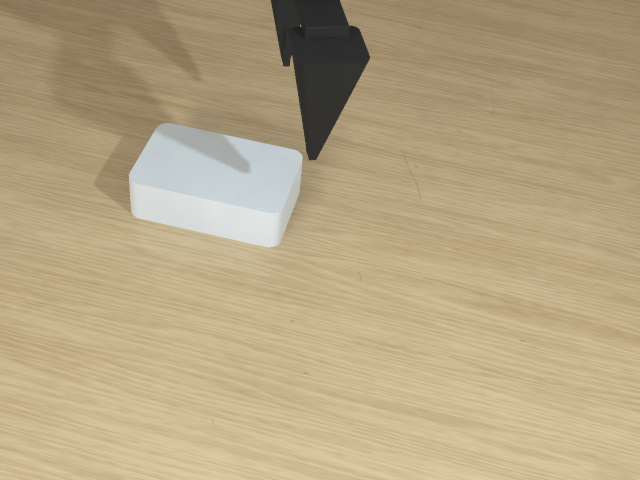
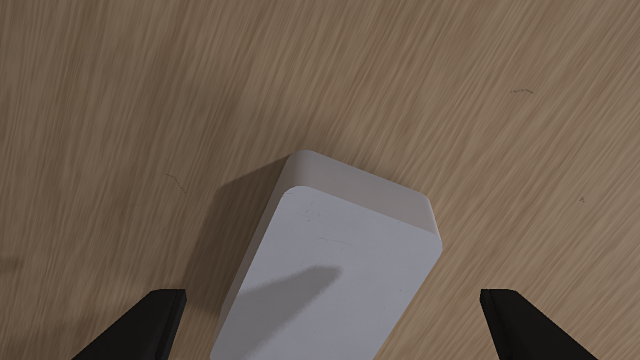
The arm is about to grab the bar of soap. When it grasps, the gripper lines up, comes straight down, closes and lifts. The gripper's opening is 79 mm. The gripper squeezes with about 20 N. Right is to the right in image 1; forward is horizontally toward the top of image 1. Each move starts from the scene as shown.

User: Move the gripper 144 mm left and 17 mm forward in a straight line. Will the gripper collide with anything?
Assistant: No

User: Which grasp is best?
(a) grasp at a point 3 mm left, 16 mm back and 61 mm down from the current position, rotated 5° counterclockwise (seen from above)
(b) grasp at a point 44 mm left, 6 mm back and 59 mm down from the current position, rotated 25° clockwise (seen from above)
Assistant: (b)

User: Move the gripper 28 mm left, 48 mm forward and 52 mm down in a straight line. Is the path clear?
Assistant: No

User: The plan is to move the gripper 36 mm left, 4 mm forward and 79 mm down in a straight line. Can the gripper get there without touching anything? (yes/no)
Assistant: no

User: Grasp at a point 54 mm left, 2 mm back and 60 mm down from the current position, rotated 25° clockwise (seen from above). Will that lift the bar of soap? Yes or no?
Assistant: Yes

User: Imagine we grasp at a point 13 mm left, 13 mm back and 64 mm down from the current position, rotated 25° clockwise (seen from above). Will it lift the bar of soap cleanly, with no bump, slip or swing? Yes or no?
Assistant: Yes

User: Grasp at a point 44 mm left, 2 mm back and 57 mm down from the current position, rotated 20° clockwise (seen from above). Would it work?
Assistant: Yes.

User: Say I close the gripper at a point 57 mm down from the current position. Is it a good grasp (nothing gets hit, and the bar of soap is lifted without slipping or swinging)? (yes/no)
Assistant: no

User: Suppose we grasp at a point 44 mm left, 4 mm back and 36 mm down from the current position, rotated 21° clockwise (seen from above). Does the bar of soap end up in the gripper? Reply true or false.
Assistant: false

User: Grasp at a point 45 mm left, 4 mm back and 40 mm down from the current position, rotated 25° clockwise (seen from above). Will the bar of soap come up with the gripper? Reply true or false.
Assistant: false

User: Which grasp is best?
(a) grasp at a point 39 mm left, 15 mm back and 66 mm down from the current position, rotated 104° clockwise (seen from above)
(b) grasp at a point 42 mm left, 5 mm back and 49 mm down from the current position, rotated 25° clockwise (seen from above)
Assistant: (b)

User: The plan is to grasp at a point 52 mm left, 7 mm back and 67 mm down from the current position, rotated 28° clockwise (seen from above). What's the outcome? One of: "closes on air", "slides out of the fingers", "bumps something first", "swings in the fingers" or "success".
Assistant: success
